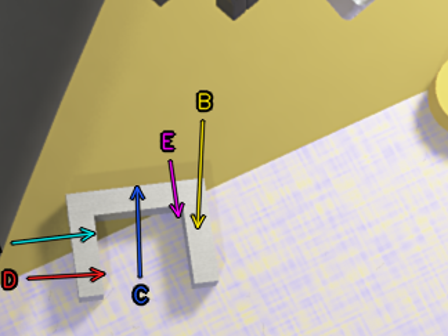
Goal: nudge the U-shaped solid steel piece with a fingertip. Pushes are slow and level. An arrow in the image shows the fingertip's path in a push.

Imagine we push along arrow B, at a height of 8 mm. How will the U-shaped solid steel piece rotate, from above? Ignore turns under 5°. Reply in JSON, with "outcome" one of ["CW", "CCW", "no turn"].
{"outcome": "CW"}
